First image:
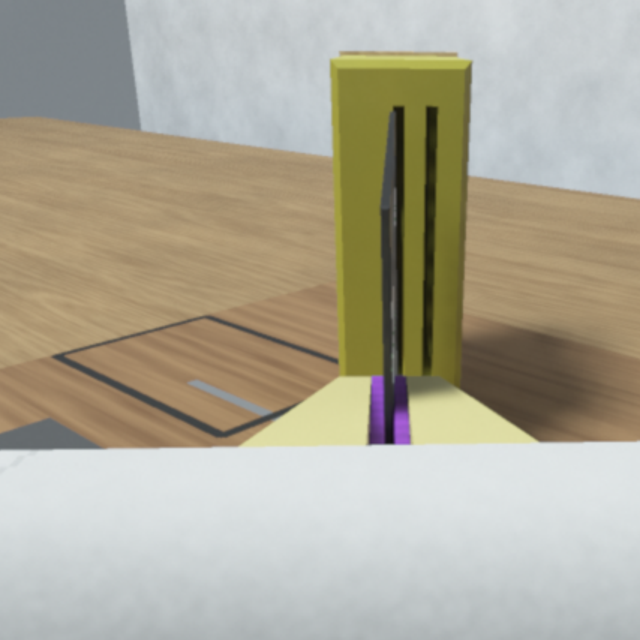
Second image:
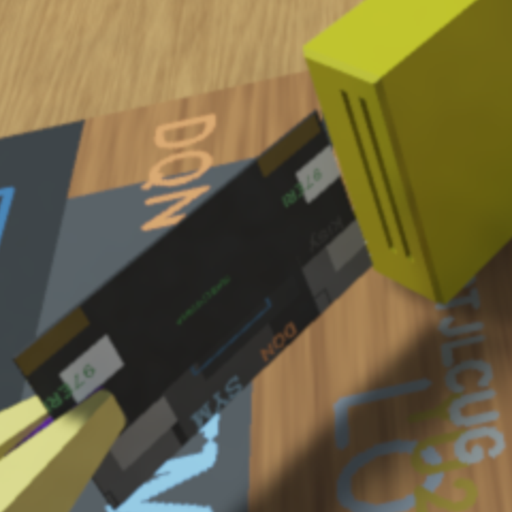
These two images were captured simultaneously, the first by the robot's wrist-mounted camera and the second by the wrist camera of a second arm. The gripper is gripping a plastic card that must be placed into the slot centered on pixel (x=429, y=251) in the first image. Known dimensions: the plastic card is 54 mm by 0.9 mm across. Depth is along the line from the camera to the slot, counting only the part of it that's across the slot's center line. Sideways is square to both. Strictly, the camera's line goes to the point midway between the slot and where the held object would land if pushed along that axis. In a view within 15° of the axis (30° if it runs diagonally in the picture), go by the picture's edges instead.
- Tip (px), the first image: (393, 258)
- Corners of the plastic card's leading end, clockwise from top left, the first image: (389, 119), (394, 119), (397, 378), (392, 378)
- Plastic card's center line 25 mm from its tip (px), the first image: (392, 296)
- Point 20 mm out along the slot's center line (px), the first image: (434, 275)
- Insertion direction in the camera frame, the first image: [-0.02, -0.44, 0.90]
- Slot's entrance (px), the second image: (386, 183)
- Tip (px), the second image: (346, 190)
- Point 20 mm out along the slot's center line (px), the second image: (331, 232)
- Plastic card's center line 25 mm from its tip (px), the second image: (274, 254)
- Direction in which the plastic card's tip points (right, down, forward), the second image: [0.62, -0.56, 0.55]
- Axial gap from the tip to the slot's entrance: 0.7 cm
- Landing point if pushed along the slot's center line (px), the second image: (366, 173)
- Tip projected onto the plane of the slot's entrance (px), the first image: (393, 249)
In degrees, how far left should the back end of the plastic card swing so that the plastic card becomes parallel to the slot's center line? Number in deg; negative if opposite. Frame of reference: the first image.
-1
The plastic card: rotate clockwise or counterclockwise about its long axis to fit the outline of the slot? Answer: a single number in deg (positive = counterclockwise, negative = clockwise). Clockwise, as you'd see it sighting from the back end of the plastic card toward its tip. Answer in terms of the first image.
-1
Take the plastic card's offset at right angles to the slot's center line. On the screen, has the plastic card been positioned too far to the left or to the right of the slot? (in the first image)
It has been positioned too far to the left.
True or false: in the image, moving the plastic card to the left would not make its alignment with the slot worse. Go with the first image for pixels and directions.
False
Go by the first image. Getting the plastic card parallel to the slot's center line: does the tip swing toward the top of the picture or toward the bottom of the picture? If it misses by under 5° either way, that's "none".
none
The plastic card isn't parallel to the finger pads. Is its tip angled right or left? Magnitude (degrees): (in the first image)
1° right
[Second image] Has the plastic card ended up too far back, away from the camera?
Yes
